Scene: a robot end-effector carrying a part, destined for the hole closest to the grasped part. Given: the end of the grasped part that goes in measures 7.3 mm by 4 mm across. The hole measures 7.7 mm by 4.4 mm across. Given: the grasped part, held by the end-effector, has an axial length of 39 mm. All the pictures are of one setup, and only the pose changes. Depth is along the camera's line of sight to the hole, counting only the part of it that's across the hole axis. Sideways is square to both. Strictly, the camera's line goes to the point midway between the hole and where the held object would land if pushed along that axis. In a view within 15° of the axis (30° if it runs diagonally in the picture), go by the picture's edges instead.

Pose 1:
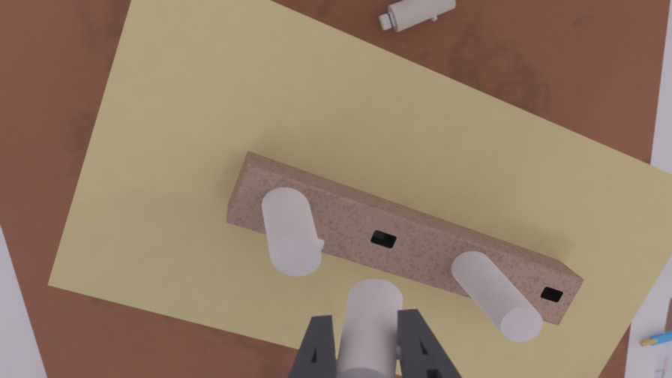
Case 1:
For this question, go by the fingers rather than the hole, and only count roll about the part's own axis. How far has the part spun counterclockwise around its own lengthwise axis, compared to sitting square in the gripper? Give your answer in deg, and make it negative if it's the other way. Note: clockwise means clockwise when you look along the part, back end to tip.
-1
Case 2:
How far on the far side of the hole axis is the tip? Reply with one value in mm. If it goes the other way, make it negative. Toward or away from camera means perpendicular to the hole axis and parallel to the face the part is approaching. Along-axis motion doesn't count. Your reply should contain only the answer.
0
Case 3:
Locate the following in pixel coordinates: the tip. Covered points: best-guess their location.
(376, 285)
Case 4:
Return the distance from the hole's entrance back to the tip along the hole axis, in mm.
21 mm

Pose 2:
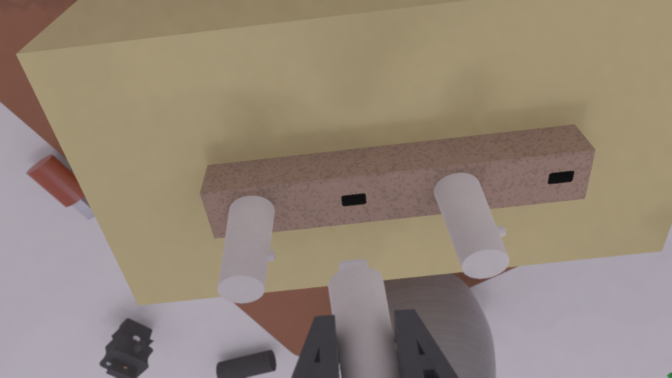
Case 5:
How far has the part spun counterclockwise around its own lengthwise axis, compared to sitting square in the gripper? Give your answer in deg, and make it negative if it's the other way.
0
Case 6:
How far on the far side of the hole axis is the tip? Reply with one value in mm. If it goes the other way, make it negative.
-1
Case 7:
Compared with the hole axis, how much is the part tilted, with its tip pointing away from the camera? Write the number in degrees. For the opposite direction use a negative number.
0
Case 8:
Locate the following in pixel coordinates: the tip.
(352, 265)
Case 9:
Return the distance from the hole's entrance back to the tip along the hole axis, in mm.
29 mm
